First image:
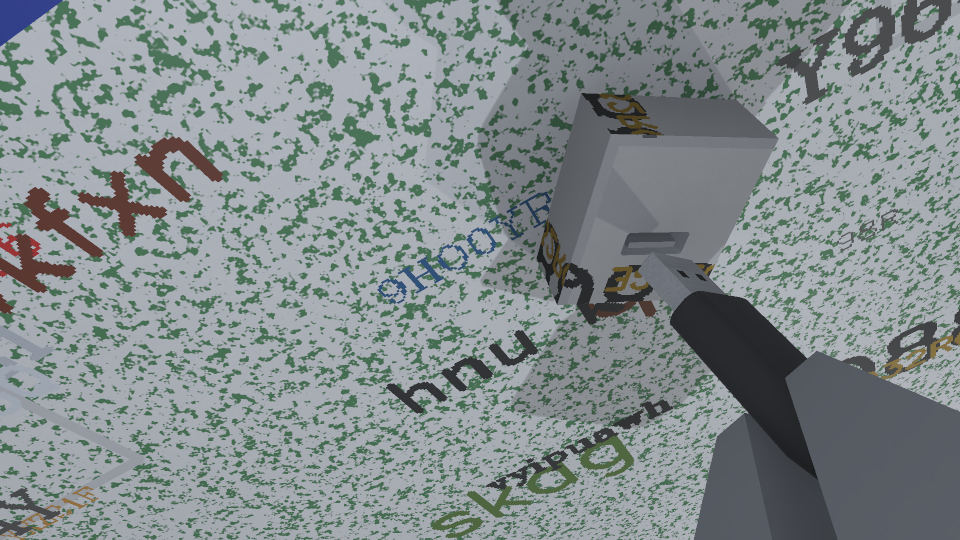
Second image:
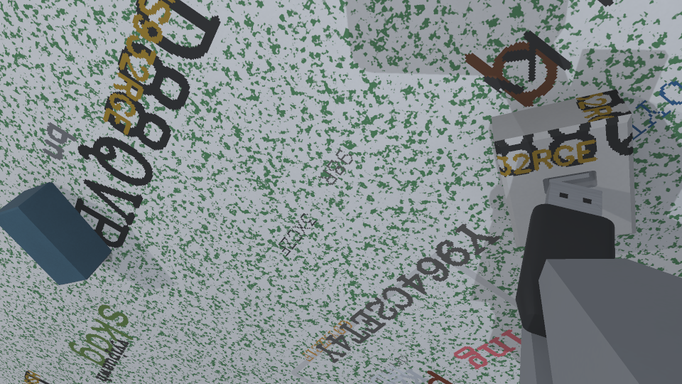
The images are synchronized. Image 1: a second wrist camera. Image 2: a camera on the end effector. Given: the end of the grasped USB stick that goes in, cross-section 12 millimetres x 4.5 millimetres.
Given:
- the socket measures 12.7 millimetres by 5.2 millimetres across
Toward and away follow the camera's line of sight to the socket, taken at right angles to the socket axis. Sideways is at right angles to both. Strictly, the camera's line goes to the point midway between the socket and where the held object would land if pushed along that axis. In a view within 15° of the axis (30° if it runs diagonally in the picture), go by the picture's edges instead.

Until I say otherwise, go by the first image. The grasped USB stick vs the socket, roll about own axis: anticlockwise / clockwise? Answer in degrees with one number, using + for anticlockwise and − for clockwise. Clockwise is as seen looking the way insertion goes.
-21
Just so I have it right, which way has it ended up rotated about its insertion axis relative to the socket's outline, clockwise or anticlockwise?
Clockwise
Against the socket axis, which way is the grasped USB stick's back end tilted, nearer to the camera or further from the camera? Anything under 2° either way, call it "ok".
Further
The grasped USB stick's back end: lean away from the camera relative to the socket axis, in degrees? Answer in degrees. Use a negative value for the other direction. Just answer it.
8
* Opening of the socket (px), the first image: (655, 243)
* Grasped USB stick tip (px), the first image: (664, 265)
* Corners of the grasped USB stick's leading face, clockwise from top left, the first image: (651, 250), (691, 259), (677, 278), (636, 270)
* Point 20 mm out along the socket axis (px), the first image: (706, 320)
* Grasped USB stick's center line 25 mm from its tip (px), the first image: (761, 366)
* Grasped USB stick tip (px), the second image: (573, 191)
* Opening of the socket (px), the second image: (569, 182)
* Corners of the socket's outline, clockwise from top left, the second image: (542, 178), (596, 170), (597, 186), (544, 194)
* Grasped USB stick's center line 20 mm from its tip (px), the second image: (569, 244)
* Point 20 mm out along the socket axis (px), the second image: (585, 231)
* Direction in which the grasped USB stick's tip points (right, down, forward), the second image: [0.41, -0.60, 0.69]
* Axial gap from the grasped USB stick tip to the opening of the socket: 0.52 cm
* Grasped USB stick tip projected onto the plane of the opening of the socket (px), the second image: (570, 180)
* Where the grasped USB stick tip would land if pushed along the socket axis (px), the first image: (652, 247)
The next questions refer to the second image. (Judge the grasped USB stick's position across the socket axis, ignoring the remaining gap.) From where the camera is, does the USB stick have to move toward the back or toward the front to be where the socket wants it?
back
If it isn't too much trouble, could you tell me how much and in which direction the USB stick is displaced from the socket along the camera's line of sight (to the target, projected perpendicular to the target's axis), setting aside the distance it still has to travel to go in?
0.8 mm toward the camera
